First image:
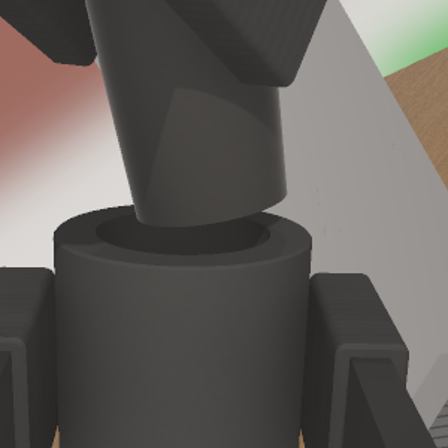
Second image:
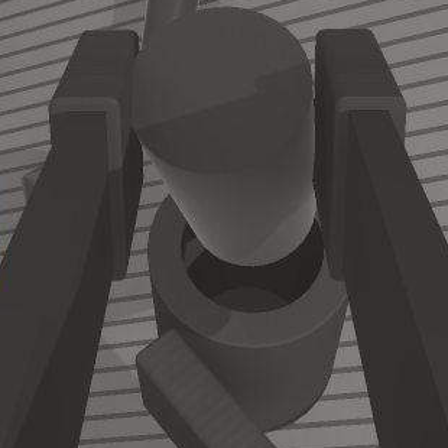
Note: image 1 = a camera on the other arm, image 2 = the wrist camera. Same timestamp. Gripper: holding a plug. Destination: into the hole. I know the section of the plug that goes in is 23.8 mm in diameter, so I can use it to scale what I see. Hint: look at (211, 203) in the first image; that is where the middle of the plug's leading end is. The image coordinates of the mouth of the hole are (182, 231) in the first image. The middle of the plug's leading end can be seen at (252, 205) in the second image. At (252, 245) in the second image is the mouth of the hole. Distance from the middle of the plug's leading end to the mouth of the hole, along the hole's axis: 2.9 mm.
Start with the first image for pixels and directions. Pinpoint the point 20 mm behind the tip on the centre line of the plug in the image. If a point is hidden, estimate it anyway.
(188, 60)

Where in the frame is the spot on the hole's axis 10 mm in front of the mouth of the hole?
(184, 159)

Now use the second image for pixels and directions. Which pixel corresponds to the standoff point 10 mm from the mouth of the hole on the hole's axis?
(253, 217)

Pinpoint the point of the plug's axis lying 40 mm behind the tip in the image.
(221, 98)

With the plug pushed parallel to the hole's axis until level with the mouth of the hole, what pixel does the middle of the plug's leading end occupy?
(252, 213)

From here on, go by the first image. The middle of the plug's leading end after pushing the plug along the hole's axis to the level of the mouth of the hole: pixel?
(211, 223)

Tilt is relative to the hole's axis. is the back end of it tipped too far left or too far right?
left

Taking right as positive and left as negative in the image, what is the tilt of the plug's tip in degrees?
11°

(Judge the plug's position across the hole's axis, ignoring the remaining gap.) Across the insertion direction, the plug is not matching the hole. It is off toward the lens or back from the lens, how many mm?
Back from the lens, 4.8 mm.

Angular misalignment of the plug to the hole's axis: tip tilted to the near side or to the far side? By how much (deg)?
far side, 1°

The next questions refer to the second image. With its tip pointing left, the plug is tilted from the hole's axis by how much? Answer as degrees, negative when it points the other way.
-7

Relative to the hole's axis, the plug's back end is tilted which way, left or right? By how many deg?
left, 7°
